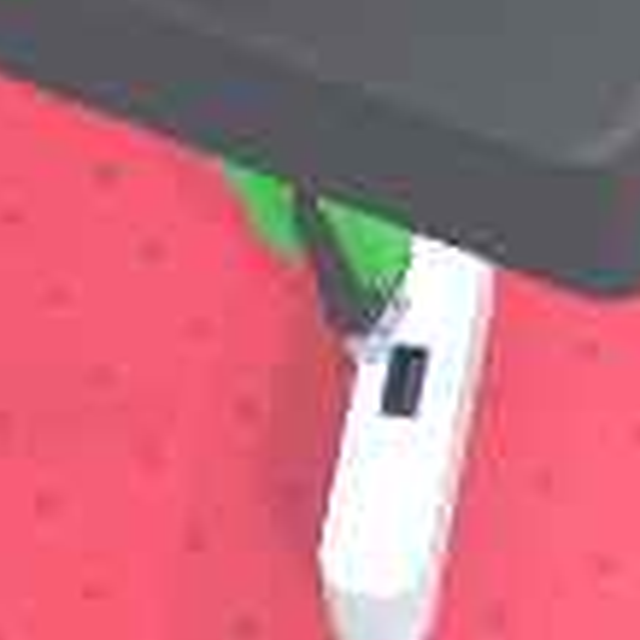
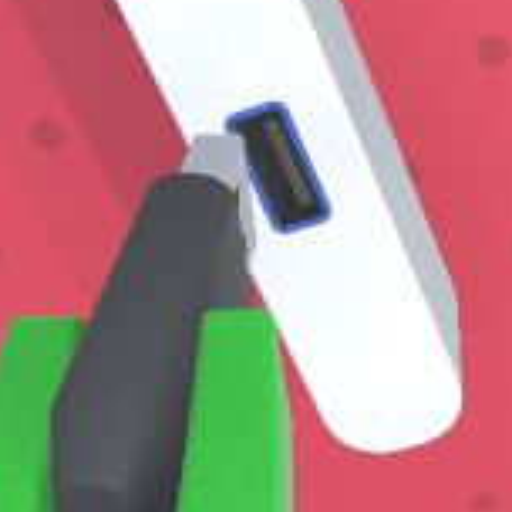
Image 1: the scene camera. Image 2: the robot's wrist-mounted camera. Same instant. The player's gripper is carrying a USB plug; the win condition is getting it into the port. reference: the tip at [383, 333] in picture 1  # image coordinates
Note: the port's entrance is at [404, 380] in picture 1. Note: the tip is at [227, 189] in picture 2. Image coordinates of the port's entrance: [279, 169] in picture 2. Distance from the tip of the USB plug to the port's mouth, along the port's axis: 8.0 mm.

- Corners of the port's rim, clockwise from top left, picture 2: [231, 122], [278, 107], [326, 214], [280, 228]
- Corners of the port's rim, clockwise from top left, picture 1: [395, 345], [426, 349], [413, 416], [381, 413]
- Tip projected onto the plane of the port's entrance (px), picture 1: [386, 361]
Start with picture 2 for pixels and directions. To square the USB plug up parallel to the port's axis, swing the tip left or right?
Left
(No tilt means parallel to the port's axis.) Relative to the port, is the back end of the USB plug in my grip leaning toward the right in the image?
No
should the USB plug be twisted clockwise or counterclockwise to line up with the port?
counterclockwise
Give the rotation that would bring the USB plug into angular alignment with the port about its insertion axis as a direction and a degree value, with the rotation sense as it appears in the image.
anticlockwise 17 deg
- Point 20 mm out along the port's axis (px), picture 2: [263, 272]
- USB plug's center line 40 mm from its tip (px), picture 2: [127, 472]
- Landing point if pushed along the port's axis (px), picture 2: [235, 151]
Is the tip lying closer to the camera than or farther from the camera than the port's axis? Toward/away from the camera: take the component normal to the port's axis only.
Closer
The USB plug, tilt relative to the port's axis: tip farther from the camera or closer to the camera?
Closer
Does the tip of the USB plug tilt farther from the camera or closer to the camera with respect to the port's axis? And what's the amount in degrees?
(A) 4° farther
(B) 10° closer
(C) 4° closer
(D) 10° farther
C
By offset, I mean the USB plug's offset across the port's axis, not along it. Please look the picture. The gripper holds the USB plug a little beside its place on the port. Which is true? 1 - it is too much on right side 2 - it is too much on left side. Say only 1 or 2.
2
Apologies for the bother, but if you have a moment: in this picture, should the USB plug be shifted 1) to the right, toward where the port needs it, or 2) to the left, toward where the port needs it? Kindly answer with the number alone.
1
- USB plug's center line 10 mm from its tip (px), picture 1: [373, 297]
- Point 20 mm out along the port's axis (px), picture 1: [396, 310]
